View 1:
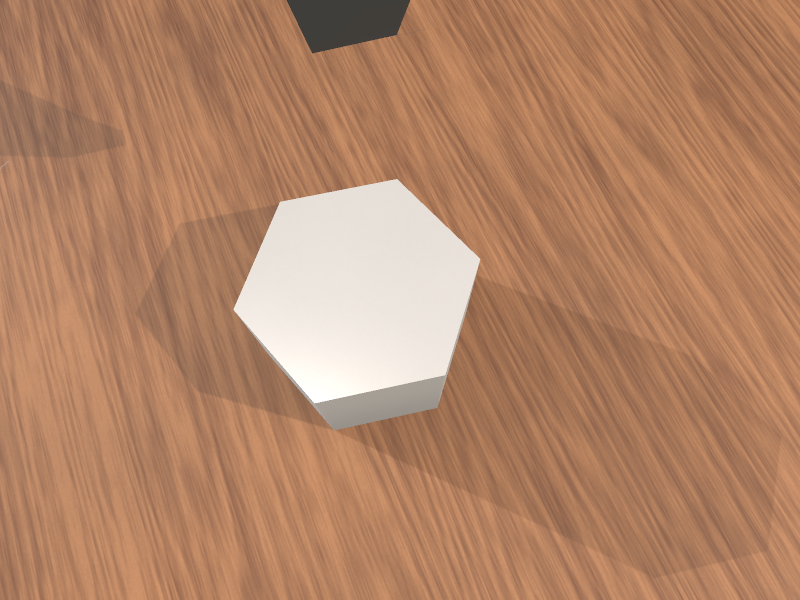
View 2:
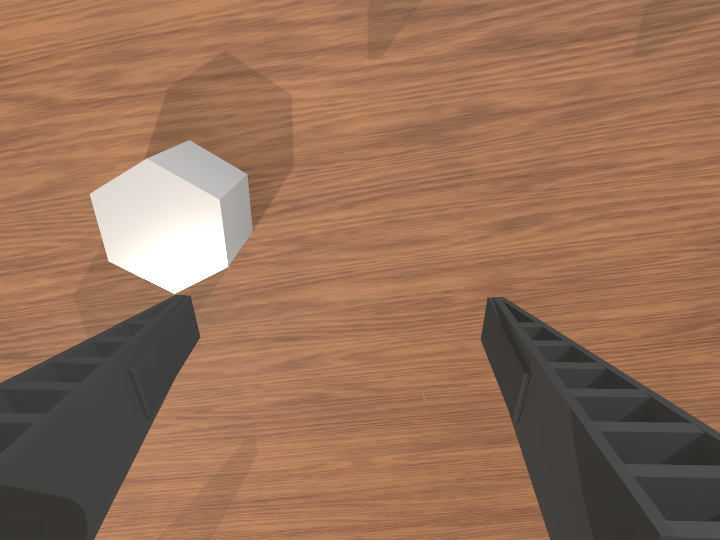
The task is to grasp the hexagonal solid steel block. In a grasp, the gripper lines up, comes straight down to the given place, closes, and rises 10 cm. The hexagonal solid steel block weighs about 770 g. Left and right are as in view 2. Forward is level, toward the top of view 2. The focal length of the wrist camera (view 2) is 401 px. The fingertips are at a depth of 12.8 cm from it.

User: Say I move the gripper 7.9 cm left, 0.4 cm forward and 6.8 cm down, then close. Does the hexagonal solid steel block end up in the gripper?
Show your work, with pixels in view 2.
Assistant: Open fingertips: (85, 225) and (279, 226)
Their height above the table: 2.2 cm
Way in: clear.
The fingers overlap it by 1.9 cm from their tips.
Width at the pads: 5.3 cm
Once gripped, the pads press on it head-on.
Weight: about 770 g
Center of mass: (182, 215), 0.4 cm horizontally from the middle of where it's gripped
The pads can hold that.
Answer: Yes.

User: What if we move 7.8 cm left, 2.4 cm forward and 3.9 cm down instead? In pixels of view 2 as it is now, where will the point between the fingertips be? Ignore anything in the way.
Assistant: (140, 205)

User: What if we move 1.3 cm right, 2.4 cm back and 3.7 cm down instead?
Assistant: (376, 315)

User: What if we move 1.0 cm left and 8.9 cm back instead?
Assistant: (319, 492)
